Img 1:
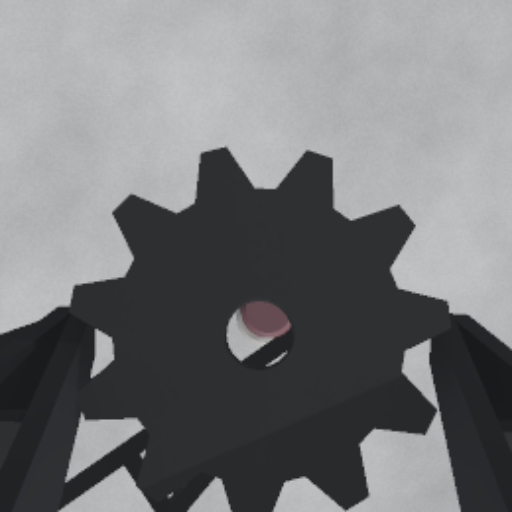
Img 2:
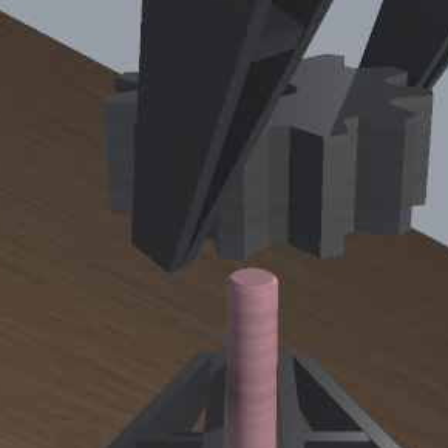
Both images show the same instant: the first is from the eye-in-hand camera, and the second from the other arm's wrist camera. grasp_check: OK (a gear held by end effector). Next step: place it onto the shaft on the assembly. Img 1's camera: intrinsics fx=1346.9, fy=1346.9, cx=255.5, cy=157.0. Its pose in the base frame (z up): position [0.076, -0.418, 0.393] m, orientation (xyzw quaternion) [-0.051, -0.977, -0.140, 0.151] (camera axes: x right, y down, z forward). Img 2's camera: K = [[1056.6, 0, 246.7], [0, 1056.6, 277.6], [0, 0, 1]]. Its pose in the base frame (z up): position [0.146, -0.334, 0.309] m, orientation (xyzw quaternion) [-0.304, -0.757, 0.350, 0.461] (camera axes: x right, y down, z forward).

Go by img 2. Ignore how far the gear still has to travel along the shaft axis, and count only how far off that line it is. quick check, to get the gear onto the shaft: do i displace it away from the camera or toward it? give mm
away from the camera, 2 mm
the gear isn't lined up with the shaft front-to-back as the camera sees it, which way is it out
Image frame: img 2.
forward, toward the camera
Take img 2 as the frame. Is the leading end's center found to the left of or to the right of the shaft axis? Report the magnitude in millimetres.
Right, 2 mm
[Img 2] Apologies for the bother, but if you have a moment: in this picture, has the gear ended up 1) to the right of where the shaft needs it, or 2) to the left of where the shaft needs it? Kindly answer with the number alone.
1
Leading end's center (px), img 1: [259, 334]
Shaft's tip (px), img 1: [268, 309]
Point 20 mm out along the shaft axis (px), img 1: [270, 305]
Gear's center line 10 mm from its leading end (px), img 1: [259, 334]
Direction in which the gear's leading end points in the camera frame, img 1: [0.00, 0.13, 0.99]
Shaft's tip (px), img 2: [252, 276]
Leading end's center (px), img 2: [266, 196]
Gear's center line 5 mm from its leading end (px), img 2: [266, 151]
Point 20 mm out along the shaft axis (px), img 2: [252, 101]
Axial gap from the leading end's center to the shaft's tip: 10 mm
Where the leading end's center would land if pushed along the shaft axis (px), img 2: [265, 285]
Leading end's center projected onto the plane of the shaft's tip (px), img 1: [259, 334]
